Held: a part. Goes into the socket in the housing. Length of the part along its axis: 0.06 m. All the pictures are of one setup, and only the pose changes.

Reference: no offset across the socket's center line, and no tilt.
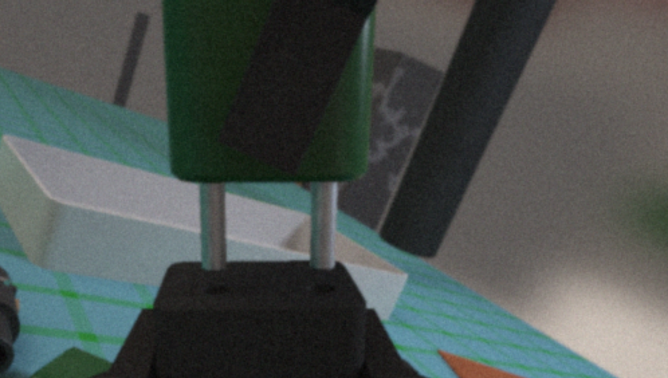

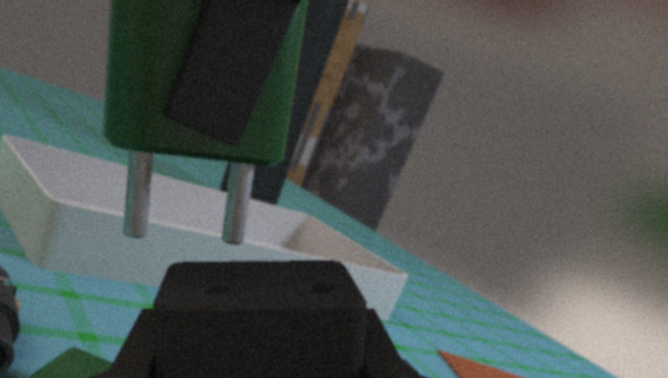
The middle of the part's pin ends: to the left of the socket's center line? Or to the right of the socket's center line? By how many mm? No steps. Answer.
Left, 15.1 mm
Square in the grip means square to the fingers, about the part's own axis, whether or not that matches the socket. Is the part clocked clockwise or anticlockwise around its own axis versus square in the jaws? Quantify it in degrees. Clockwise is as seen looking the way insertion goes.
0°
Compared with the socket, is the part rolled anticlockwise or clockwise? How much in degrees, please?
Anticlockwise, 18°
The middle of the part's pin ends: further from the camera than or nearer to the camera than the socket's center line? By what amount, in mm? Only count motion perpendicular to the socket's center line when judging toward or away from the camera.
Further, 11.0 mm
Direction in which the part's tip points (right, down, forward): [-0.15, 0.93, 0.34]
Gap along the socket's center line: 6.8 mm

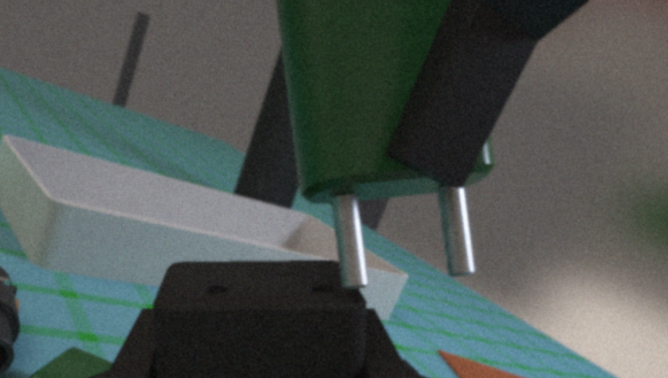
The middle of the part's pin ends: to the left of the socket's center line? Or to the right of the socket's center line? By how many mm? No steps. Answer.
Right, 24.3 mm
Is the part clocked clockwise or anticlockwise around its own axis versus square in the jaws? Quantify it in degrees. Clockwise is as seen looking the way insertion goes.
Clockwise, 12°
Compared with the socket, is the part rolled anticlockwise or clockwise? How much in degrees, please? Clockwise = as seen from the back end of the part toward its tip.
Anticlockwise, 8°
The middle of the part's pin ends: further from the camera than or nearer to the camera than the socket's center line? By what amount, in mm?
Nearer, 2.0 mm
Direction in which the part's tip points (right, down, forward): [0.13, 0.99, -0.01]
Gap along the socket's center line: 2.7 mm

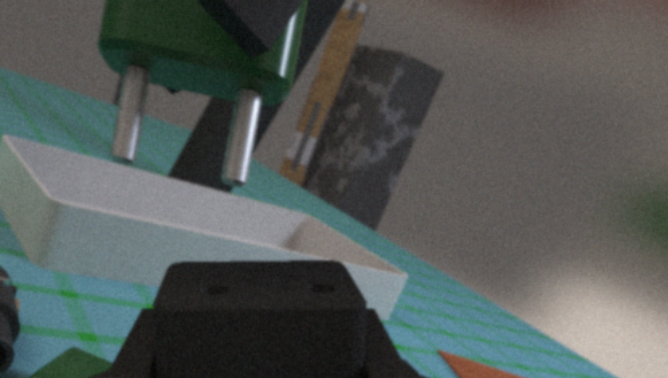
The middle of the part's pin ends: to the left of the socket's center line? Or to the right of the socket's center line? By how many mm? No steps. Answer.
Left, 15.2 mm
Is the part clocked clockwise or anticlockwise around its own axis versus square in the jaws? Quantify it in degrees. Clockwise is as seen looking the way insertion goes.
Clockwise, 28°
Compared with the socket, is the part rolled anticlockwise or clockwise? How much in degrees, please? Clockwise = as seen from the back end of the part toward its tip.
Anticlockwise, 1°
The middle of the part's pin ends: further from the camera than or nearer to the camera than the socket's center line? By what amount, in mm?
Further, 1.7 mm
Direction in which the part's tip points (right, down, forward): [-0.18, 0.98, 0.02]
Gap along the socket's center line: 20.3 mm

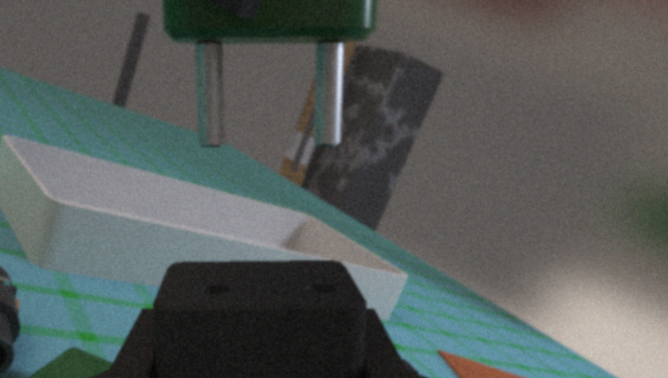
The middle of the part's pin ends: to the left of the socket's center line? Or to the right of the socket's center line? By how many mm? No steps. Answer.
Right, 0.2 mm
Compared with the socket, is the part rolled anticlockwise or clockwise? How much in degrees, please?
0°
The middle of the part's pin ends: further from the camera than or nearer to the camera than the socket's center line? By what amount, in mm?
0.0 mm
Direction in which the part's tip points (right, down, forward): [0.01, 0.94, 0.35]
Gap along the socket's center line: 24.7 mm

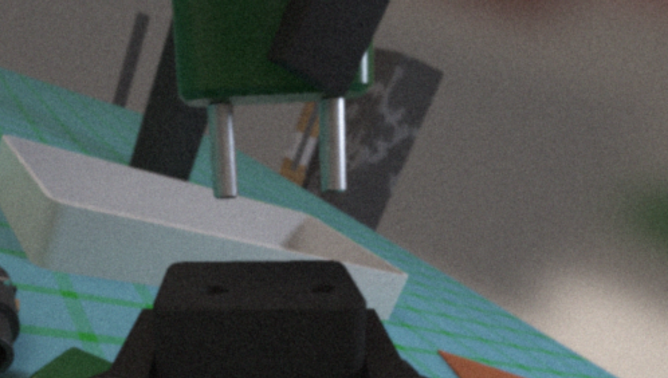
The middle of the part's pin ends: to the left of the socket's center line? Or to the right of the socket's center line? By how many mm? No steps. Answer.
Right, 2.0 mm
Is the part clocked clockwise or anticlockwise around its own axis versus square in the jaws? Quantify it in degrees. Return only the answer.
Clockwise, 24°
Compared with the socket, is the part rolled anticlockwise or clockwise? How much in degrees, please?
Anticlockwise, 4°
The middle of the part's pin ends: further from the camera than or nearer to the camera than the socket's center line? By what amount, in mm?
Further, 3.8 mm
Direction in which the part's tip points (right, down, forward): [0.05, 0.97, 0.23]
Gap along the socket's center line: 16.1 mm

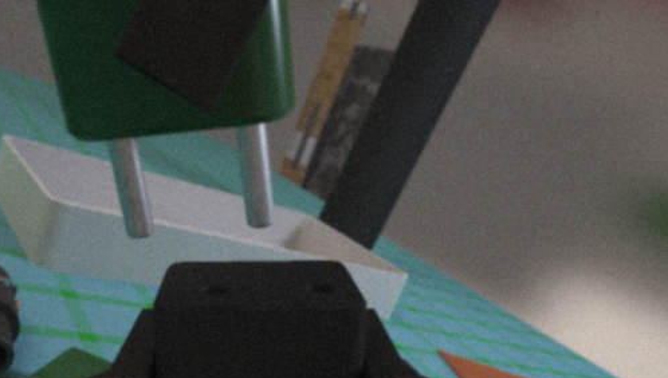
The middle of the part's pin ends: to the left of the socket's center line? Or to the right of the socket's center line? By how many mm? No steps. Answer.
Left, 11.1 mm
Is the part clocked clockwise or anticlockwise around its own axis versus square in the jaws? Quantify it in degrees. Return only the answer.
Clockwise, 14°
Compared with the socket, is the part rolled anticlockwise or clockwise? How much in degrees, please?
Clockwise, 6°
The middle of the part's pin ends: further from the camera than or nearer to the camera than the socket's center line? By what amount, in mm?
Nearer, 10.6 mm
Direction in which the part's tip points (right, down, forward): [0.11, 0.89, 0.45]
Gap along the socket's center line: 13.0 mm

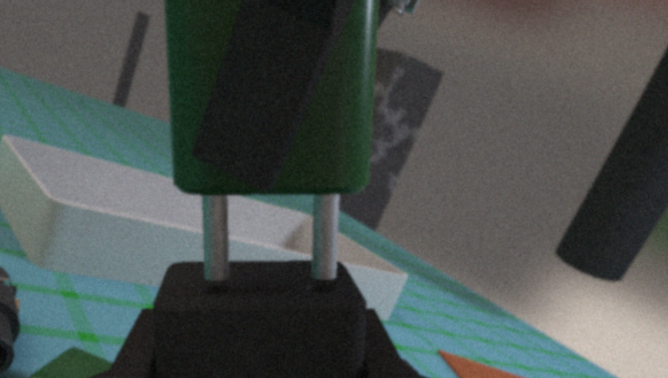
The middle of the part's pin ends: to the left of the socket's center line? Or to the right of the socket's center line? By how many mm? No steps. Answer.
Right, 0.4 mm
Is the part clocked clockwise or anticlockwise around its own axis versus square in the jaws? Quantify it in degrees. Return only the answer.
Anticlockwise, 18°
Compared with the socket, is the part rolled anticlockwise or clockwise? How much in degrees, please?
0°
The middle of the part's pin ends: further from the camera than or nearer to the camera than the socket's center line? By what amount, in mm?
Further, 0.2 mm
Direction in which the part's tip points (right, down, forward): [0.00, 0.94, 0.34]
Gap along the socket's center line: 1.7 mm
